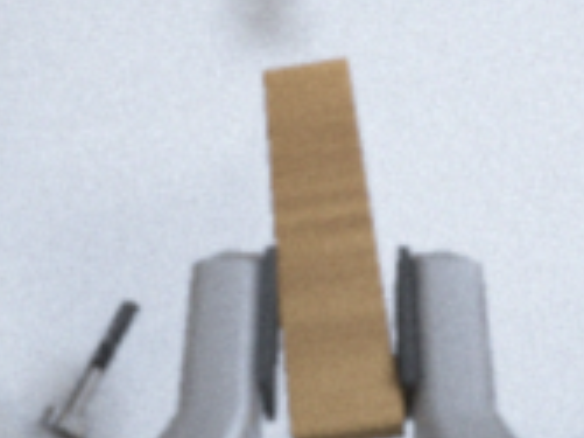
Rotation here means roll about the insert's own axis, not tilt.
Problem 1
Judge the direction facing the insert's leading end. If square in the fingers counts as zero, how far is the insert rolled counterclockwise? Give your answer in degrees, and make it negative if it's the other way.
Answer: -7.4
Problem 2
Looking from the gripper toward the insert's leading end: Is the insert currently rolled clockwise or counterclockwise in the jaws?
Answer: Counterclockwise
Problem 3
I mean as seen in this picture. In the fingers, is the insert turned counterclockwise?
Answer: Yes
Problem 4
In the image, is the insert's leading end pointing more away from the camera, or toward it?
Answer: Away
